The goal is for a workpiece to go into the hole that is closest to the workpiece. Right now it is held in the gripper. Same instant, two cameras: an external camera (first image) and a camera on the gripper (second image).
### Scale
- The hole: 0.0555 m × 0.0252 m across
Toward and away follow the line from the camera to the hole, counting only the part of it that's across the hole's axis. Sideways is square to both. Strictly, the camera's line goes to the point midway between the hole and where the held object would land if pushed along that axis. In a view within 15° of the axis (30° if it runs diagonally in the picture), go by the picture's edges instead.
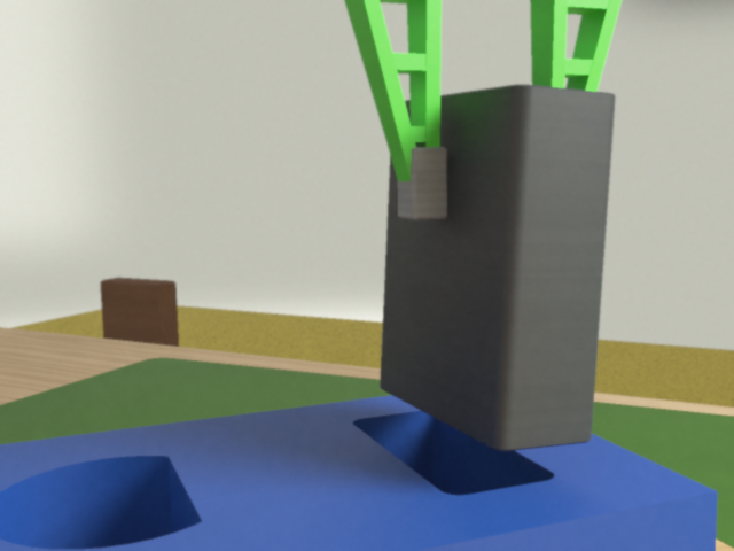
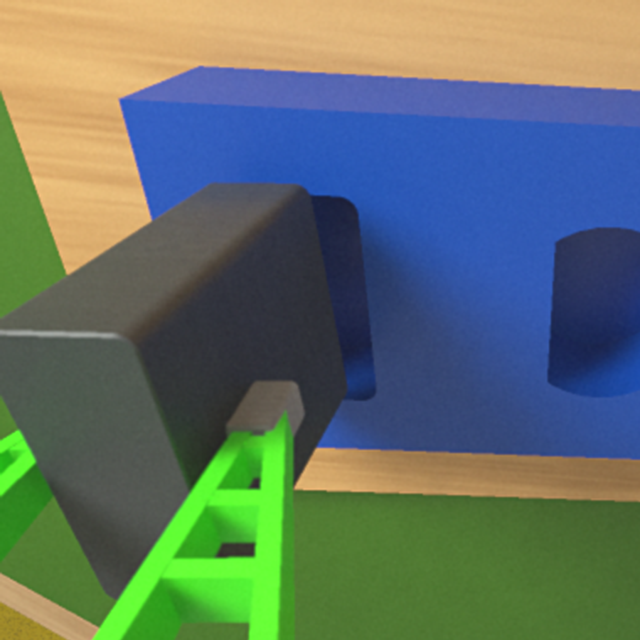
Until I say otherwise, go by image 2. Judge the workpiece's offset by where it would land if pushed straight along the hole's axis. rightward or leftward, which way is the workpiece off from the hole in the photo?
leftward
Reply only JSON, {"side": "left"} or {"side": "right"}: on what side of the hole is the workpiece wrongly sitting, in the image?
{"side": "left"}
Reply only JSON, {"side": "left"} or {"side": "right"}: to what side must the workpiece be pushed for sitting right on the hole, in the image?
{"side": "right"}
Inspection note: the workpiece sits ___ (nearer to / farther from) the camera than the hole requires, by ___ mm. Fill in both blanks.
Nearer to, 2.3 mm
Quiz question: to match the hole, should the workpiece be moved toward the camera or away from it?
Away from it
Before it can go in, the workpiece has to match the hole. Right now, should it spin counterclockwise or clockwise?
clockwise
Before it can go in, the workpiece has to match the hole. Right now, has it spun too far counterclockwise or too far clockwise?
counterclockwise
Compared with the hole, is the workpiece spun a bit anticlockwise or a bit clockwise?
anticlockwise
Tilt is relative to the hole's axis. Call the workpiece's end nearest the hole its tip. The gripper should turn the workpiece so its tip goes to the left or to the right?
So the tip goes to the left.
